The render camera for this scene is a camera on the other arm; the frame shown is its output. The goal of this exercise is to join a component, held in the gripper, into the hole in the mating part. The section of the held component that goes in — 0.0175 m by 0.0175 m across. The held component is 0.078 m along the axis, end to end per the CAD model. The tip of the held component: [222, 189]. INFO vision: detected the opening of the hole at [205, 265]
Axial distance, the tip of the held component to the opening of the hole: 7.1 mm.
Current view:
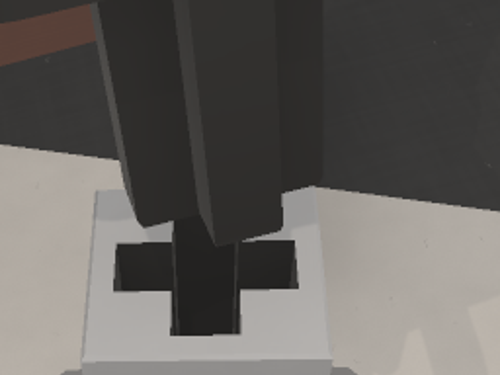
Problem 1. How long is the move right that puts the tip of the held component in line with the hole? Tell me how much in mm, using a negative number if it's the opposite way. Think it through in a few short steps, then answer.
Tip at [222, 189], hole at [205, 265]
Gap along the axis ≈ 7.1 mm
Pushed straight in, it lands at [222, 245]
Its miss has a component of 16.8 px right
Scale that way ≈ 10.08 px/mm
Offset = 16.8 / 10.08 = 1.7 mm
So: -1.7
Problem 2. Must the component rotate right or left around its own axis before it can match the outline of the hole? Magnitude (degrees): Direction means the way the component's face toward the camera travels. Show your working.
Across its tip, its midline runs from [136, 211] to [308, 168]
Matched to the hole, that would run from [135, 198] to [312, 180]
So it's rolled about 15° right
So: left, 15°
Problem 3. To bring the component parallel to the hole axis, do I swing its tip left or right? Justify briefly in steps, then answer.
Tip at [222, 189]
10 mm back along its center line: [212, 86]
If it were straight, that would be at [224, 95]
The difference has a component of 11.3 px left
At about 11.84 px/mm, that's 11.3 / 11.84 = 1.0 mm
Its back end leans asin(1.0 / 10) = 6° that way, so its tip points right
So: left
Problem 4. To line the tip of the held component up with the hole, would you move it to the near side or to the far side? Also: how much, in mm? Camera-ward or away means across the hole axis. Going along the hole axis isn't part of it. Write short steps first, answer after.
Tip at [222, 189], hole at [205, 265]
Gap along the axis ≈ 7.1 mm
Pushed straight in, it lands at [222, 245]
Its miss has a component of 20.0 px to the far side
Scale that way ≈ 7.26 px/mm
Offset = 20.0 / 7.26 = 2.8 mm
So: near side, 2.8 mm
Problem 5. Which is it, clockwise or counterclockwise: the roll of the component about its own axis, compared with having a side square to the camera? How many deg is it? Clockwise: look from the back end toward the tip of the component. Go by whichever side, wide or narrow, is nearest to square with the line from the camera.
counterclockwise, 12°
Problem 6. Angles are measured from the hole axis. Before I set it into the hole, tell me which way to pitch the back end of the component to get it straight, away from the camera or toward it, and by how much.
Toward the camera by 8°
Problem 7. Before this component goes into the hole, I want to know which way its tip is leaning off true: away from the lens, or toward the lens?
Toward the lens
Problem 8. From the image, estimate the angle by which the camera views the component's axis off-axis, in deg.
57°
